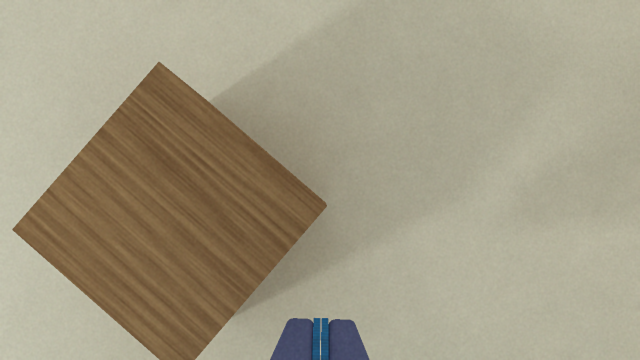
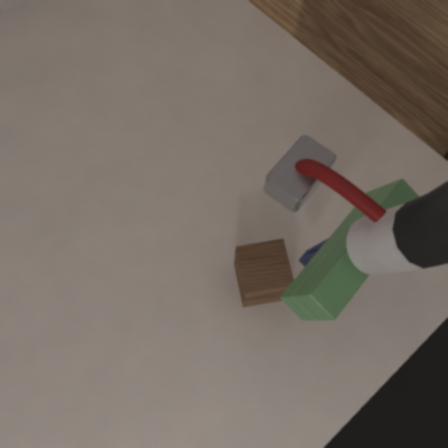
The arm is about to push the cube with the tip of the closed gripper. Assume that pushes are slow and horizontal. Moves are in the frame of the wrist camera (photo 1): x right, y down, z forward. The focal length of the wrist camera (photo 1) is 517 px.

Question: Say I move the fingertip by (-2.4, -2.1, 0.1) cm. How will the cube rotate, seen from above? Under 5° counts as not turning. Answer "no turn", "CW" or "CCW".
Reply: no turn

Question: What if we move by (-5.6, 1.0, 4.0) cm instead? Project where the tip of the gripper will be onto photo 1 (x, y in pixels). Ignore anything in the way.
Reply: (148, 334)

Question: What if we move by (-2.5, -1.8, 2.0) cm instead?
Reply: (233, 257)
